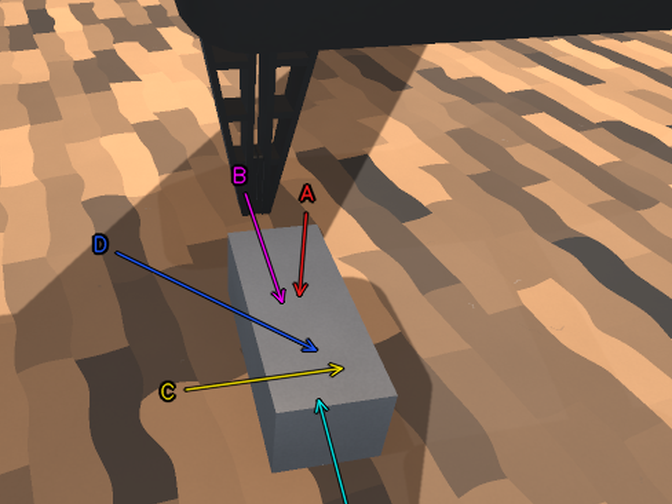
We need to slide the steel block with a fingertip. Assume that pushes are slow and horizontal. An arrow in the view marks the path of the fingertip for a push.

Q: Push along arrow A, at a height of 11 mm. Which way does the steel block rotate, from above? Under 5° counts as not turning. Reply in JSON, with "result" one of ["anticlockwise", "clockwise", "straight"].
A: {"result": "straight"}
